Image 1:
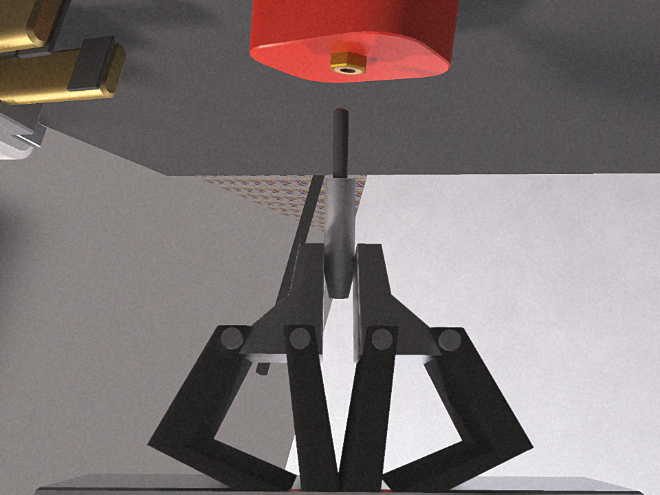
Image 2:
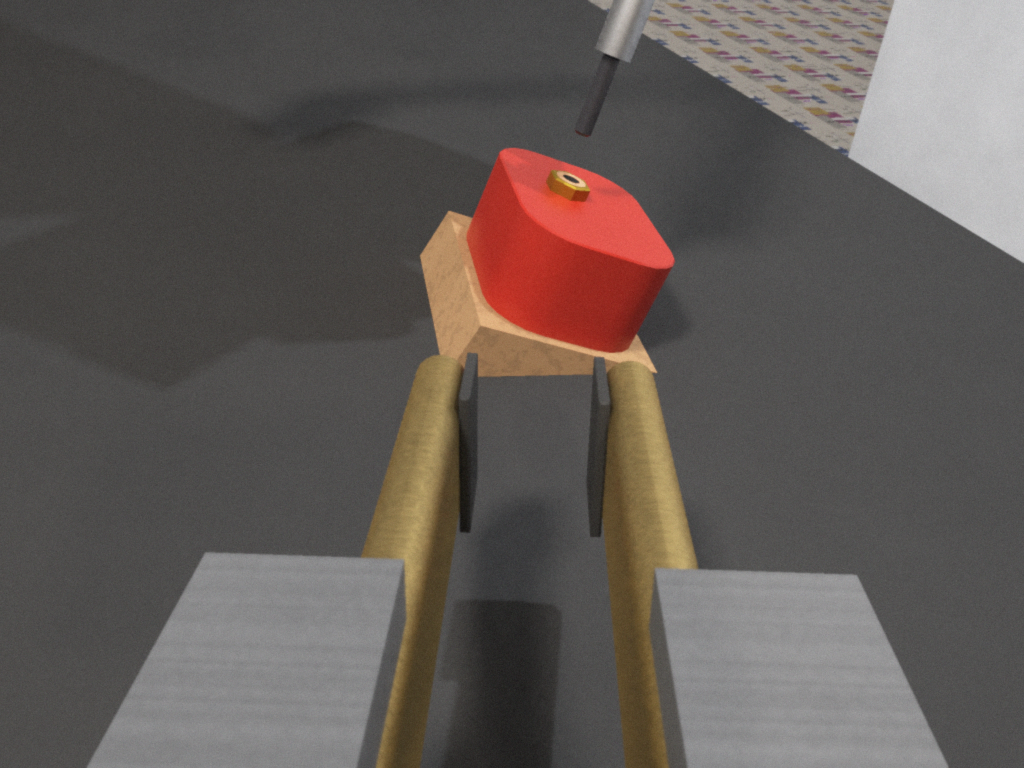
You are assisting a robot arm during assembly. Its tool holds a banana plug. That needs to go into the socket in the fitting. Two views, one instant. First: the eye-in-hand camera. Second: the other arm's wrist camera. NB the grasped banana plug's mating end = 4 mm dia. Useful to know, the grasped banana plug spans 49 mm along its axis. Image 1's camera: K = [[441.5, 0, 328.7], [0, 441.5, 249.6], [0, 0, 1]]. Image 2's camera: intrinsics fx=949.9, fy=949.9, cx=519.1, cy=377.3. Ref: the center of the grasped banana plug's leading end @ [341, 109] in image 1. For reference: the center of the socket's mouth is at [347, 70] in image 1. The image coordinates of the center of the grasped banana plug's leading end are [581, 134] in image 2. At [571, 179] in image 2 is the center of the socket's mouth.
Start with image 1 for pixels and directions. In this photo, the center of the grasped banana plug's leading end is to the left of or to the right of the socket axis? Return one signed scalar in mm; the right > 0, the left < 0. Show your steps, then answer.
Tip at [341, 109], socket at [347, 70]
Gap along the axis ≈ 10.3 mm
Pushed straight in, it lands at [345, 68]
Its miss has a component of 3.0 px to the left
Scale that way ≈ 3.87 px/mm
Offset = 3.0 / 3.87 = 0.8 mm
Answer: -0.8

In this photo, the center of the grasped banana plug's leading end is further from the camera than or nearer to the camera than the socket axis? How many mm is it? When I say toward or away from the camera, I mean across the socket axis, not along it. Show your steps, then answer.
Image 1: tip at [341, 109], socket at [347, 70]
Image 2: tip at [581, 134], socket at [571, 179]
Let g be the gap along the axis, d the offset away from image 1's camera, and s the offset to the right in image 1
s ≈ -0.8 mm
In image 1 it looks 9.5 mm out along the axis: 0.97 g + 0.24 d = 9.5
In image 2 it looks -2.0 mm across the axis (right is positive): 0.97 d + 0.26 s = -2.0
Solving: g = 10.3 mm, d = -1.8 mm
Answer: nearer, 1.8 mm

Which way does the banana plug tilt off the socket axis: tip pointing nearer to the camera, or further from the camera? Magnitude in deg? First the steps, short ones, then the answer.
If it were straight, the banana plug would be seen about 81° from end-on
It's seen about 76° from end-on
Its tail end leans 81 - 76 = 5° nearer to the camera, so its tip points further from the camera
Answer: further, 5°
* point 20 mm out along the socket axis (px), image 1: [340, 148]
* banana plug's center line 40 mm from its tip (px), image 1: [339, 263]
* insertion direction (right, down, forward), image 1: [0.10, -0.98, -0.14]
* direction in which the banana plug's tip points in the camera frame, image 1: [0.01, -1.00, -0.07]
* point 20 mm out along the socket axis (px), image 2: [608, 97]
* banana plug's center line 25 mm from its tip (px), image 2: [625, 23]
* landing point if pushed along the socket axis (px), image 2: [563, 175]

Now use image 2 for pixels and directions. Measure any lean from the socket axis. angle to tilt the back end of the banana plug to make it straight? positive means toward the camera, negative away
+6°

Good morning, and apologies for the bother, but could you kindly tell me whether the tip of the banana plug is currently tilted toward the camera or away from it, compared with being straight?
Toward
